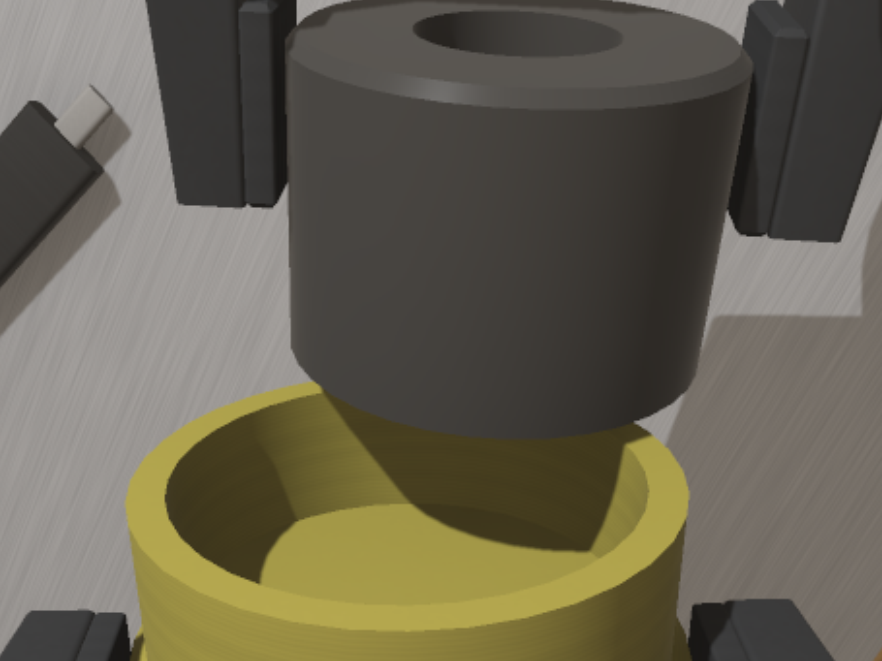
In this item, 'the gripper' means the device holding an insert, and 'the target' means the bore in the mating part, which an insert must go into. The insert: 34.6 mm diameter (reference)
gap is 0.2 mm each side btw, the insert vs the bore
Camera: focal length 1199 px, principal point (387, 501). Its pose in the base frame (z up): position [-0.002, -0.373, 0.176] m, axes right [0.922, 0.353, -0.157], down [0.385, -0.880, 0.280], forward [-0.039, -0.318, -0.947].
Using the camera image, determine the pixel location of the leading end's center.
(492, 337)
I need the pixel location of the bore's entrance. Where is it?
(405, 475)
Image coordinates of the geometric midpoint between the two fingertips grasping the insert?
(504, 199)
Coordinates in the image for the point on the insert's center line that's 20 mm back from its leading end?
(511, 99)
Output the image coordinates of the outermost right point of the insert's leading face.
(694, 346)
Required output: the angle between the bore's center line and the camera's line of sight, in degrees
63 degrees
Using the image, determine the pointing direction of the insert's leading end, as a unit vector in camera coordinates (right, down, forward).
[-0.03, 0.84, 0.55]
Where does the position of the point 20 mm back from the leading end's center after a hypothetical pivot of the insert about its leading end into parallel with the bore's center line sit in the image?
(497, 94)
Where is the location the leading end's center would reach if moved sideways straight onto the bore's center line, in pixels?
(404, 431)
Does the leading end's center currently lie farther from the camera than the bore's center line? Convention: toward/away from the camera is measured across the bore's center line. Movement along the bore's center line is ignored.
yes
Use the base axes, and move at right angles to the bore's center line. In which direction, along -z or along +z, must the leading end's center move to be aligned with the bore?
+z
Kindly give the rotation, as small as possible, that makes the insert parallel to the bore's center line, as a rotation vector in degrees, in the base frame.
[-4, -2, 4]
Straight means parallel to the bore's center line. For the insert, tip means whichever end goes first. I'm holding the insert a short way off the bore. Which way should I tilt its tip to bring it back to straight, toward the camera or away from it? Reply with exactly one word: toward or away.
toward
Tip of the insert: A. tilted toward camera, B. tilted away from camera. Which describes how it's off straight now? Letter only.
B
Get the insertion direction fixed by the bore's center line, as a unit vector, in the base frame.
[0.34, -0.92, -0.20]
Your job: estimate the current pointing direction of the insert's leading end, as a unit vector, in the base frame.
[0.28, -0.92, -0.28]
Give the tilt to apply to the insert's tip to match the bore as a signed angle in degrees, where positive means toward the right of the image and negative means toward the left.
+3°
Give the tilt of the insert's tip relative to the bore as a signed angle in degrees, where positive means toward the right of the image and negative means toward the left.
-3°
